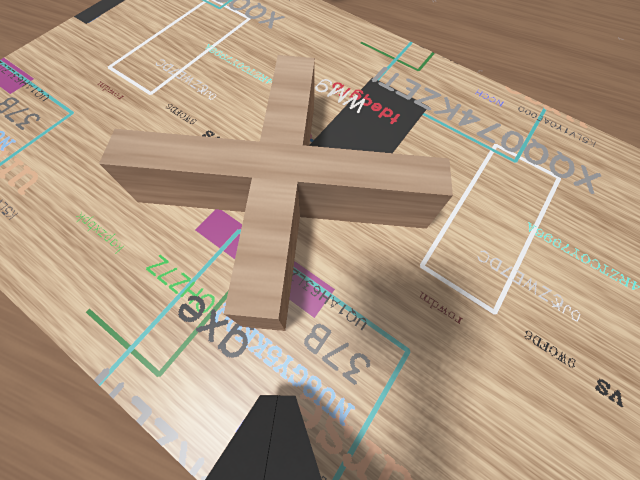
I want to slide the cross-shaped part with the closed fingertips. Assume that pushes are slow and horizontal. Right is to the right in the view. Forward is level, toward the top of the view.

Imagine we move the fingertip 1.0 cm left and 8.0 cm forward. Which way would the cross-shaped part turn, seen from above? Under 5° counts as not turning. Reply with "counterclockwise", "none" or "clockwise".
clockwise

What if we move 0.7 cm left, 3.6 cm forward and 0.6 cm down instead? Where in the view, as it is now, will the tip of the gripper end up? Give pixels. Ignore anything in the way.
(266, 297)
